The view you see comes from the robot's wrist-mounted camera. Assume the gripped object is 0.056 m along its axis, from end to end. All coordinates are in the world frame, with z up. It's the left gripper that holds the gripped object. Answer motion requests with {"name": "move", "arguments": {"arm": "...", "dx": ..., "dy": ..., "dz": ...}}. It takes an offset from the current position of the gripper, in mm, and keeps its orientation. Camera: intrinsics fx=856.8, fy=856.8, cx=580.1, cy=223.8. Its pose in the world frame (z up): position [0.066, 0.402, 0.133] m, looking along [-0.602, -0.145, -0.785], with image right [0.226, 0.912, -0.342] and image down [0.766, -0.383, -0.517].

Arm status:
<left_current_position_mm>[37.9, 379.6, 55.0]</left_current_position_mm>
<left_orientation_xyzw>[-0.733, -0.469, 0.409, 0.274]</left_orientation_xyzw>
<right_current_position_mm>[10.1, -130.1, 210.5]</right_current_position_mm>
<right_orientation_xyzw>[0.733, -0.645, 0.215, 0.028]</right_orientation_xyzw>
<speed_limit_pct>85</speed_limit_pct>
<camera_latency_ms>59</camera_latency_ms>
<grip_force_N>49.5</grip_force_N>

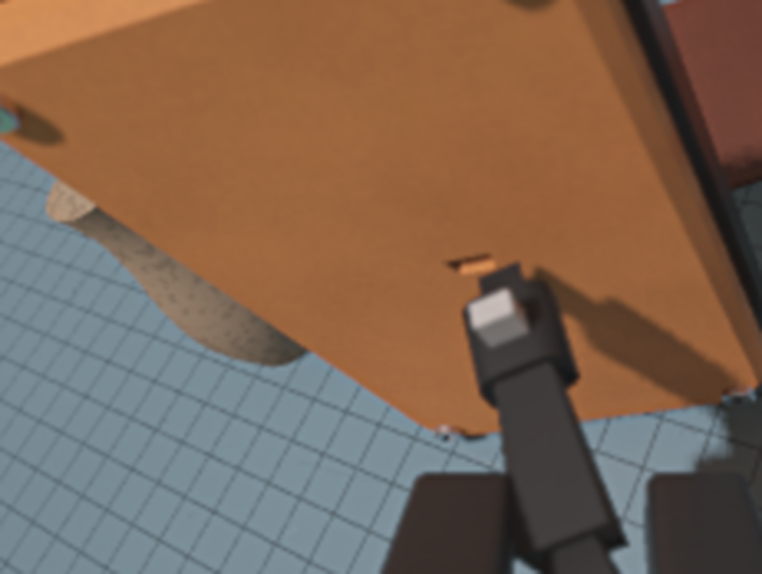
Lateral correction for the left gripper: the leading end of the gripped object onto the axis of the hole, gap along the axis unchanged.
{"name": "move", "arguments": {"arm": "left", "dx": -0.9, "dy": -3.8, "dz": 0.1}}
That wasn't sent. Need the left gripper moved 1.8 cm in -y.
{"name": "move", "arguments": {"arm": "left", "dx": 0.0, "dy": -18.0, "dz": 0.0}}
